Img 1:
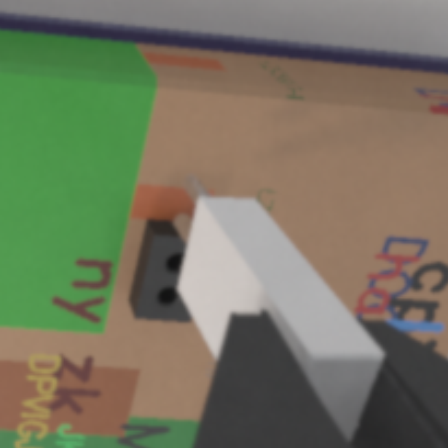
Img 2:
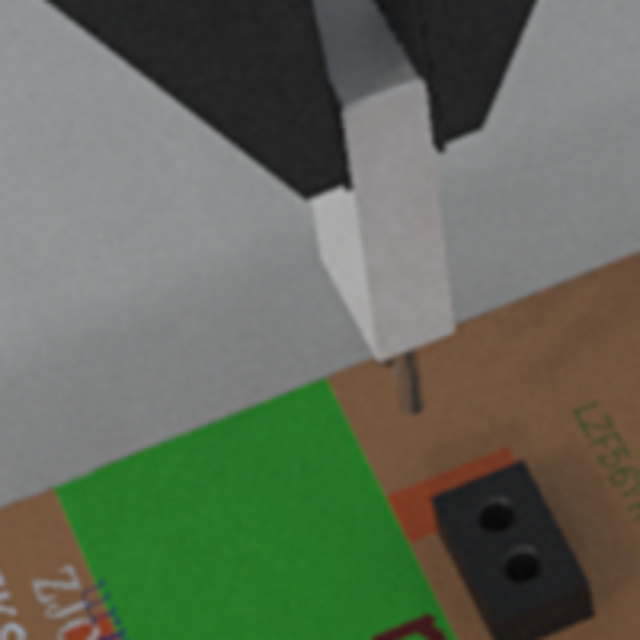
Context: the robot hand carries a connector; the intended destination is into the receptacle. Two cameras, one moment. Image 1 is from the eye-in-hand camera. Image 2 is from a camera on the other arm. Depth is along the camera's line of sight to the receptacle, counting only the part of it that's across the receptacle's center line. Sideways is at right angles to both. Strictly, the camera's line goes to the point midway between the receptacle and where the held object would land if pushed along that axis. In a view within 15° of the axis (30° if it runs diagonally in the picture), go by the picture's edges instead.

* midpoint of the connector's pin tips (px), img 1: (186, 202)
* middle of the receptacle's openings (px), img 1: (173, 280)
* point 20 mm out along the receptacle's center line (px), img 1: (215, 375)
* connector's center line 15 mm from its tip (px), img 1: (229, 266)
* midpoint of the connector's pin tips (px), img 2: (399, 381)
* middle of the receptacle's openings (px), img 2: (509, 539)
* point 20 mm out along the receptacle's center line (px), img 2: (480, 382)
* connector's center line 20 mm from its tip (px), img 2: (375, 211)
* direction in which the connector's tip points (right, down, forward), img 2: [0.01, 0.65, 0.76]
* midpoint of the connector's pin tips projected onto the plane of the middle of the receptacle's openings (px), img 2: (407, 421)
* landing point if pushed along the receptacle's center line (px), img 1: (175, 182)

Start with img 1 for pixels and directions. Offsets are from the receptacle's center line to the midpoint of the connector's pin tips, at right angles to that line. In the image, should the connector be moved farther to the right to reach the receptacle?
No

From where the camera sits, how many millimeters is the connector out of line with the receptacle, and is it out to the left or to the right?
6 mm, to the right

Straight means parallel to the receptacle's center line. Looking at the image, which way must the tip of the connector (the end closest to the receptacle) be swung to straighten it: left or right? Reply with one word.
right

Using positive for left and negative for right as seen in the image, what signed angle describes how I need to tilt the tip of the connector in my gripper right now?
-3°

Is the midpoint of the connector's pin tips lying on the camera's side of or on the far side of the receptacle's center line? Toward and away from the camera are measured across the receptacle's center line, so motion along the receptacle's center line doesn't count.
camera's side

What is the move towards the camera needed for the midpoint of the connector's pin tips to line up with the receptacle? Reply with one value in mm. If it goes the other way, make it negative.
-13
